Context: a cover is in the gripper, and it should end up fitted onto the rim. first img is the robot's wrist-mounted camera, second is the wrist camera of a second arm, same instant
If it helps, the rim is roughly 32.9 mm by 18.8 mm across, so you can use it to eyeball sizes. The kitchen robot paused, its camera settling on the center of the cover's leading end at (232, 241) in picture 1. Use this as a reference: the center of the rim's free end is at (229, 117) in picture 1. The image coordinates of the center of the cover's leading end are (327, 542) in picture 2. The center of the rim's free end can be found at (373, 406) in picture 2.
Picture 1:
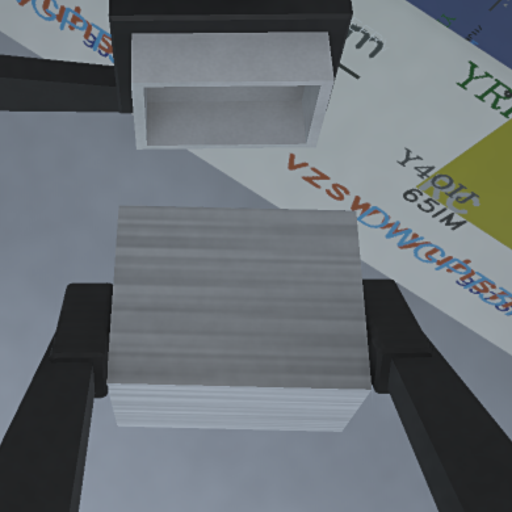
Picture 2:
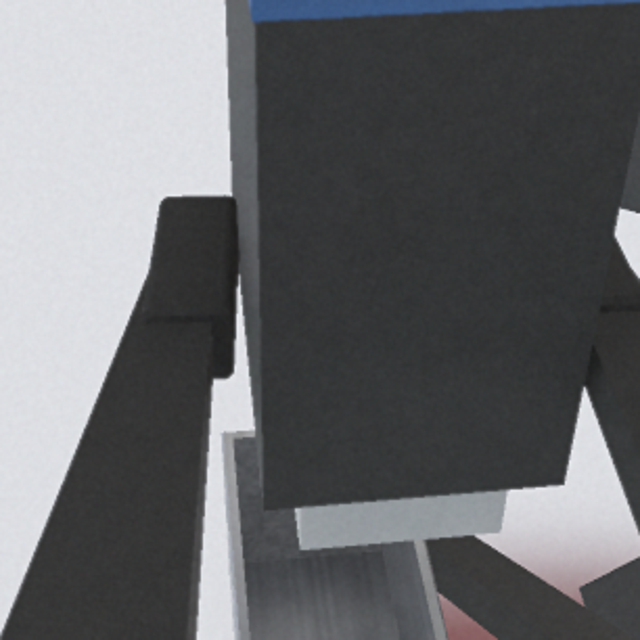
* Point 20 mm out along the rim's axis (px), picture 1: (234, 218)
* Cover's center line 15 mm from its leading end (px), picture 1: (233, 325)
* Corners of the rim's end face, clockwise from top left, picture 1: (130, 82), (334, 80), (316, 147), (136, 149)
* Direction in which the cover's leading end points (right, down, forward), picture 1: [0.02, -0.89, 0.45]
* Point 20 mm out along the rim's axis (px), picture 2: (366, 527)
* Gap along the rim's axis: 2.2 cm
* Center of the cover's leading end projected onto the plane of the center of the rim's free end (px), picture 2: (331, 410)
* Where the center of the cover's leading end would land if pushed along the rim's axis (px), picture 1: (227, 132)

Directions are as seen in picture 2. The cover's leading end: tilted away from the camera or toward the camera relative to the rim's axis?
Away

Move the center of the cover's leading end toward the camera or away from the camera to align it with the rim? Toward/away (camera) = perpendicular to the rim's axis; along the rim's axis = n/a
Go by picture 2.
Away

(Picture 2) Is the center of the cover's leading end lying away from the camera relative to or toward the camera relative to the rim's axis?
Toward

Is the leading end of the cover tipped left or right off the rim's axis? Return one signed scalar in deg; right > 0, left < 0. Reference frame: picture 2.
-1
